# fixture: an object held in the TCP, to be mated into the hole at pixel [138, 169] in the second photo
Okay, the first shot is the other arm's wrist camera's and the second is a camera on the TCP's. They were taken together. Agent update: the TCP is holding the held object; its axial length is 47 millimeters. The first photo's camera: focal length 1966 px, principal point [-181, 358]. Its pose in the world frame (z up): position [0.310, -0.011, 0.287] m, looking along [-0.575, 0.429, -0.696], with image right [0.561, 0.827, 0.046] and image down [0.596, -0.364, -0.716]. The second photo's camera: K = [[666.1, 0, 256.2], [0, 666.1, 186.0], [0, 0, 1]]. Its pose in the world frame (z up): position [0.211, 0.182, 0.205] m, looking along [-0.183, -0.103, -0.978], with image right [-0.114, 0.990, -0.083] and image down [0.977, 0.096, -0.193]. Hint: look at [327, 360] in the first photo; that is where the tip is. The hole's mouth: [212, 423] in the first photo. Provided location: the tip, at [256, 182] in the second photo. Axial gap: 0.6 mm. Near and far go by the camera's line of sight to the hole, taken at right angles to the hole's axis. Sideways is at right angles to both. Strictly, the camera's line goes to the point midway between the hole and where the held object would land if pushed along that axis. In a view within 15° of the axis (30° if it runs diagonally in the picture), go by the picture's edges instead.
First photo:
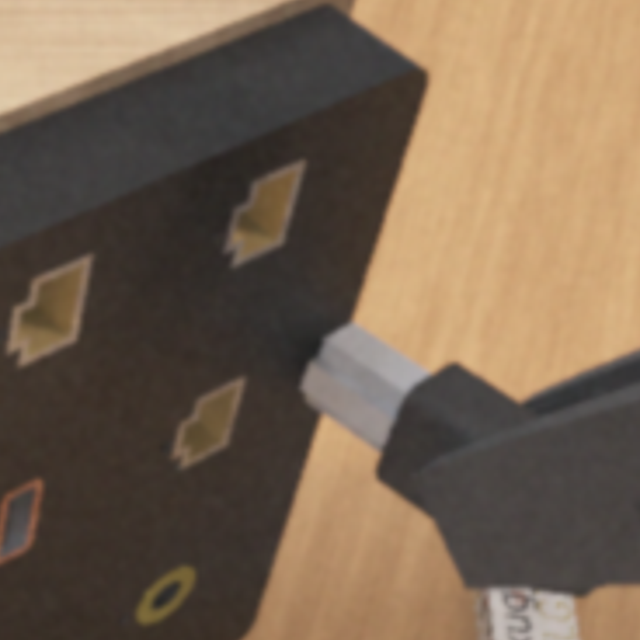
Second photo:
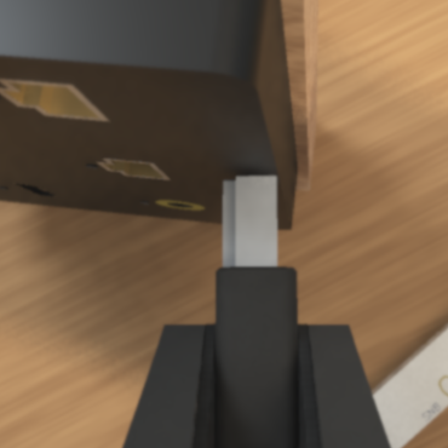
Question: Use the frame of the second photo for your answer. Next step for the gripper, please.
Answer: Tilt the object's rear end 7° left, pivoting on its tip. Twist it 5° counterclockwise, as seen from its rear end. Shift the object 20.5 mm left and 6.0 mm farther from the camera. Then push it straight in.
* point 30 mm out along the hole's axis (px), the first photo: [367, 564]
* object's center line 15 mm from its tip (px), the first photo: [413, 418]
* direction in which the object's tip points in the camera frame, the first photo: [-0.65, -0.54, 0.53]
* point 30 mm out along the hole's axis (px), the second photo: [112, 342]
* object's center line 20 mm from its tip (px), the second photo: [256, 301]
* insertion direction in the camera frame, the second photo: [0.11, -0.98, 0.18]
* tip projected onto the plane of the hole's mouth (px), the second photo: [256, 178]
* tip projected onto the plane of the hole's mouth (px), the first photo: [324, 357]

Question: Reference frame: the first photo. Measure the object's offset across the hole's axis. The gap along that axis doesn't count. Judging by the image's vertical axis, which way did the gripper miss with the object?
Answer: Up

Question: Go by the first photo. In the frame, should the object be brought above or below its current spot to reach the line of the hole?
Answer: Below
